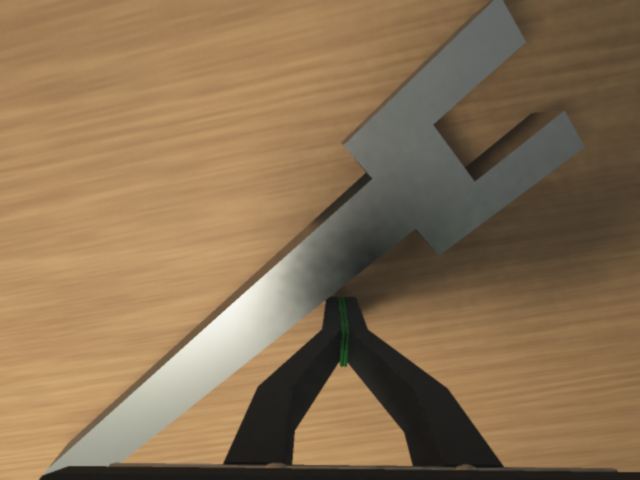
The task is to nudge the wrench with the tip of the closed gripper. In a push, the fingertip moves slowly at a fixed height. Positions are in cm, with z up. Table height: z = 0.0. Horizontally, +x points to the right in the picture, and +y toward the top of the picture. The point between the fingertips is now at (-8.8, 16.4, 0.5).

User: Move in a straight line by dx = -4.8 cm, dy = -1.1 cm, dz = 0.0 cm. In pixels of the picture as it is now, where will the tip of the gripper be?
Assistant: (234, 332)

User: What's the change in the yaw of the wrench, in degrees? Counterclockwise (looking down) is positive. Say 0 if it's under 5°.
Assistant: 0

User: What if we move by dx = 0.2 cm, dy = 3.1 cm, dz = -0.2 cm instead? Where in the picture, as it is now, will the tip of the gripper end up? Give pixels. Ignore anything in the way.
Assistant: (347, 245)

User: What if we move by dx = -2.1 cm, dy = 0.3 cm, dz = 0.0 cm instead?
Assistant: (292, 307)
